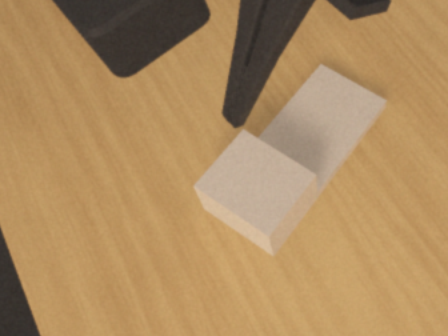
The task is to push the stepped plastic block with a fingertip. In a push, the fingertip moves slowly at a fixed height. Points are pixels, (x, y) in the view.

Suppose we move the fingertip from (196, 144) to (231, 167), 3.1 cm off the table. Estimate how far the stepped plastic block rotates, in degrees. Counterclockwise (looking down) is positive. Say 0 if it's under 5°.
10

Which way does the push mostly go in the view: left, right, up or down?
right
